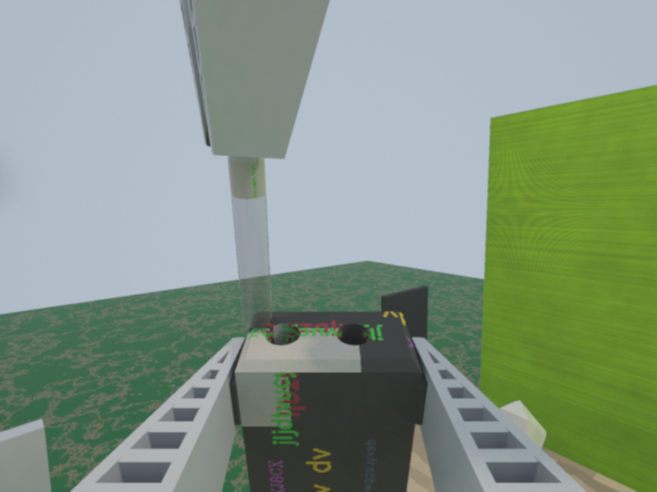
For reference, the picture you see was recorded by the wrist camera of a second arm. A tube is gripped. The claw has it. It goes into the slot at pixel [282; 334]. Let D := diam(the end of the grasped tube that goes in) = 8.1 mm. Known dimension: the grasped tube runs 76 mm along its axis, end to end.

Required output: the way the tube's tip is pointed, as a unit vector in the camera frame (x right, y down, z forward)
[-0.03, 0.89, 0.45]
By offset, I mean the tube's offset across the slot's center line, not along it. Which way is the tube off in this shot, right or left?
It's off to the left.
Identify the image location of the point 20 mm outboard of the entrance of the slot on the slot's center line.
[279, 268]
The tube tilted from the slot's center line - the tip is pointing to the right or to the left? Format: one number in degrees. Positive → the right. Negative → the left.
-1
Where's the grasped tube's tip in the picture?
[257, 320]
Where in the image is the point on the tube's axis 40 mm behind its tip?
[248, 182]
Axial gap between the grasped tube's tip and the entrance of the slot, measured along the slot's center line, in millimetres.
1 mm
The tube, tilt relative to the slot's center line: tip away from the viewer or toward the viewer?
Away
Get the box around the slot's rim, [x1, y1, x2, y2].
[265, 323, 300, 345]
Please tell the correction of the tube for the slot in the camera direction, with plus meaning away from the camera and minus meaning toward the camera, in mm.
-6 mm
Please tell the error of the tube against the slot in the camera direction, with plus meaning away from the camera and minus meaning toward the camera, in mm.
+6 mm
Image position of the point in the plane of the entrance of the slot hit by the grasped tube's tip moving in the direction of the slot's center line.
[257, 324]
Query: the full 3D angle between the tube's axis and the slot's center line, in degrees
4°
